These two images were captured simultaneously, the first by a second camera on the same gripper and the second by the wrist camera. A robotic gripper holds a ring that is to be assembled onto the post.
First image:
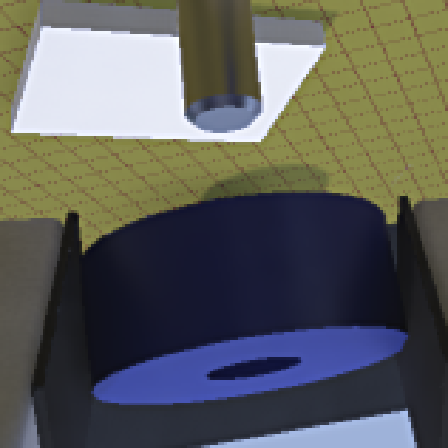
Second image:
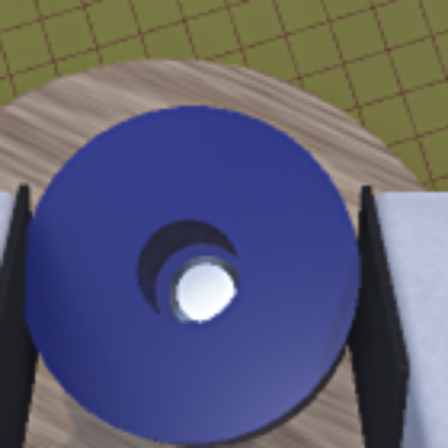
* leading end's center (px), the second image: x=202, y=290
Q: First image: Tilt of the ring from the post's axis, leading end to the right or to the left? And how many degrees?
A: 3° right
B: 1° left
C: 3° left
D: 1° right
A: C
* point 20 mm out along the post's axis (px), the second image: x=198, y=281
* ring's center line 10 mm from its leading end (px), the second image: x=193, y=278
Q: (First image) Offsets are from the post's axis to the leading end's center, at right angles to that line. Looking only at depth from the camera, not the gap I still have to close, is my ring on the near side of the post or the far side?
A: It's on the near side.
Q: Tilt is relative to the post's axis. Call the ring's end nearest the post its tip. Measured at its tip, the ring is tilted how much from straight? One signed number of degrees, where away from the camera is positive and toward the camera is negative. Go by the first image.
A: -4°
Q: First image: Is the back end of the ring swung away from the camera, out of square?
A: Yes
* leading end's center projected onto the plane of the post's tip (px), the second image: x=207, y=299
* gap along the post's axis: 17.7 mm
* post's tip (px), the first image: x=224, y=120
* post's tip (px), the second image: x=205, y=292
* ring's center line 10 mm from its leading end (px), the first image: x=246, y=320
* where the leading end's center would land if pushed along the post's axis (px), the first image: x=222, y=117
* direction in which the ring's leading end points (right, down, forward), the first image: [-0.18, -0.93, 0.33]
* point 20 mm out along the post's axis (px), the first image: x=238, y=262
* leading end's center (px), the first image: x=234, y=243
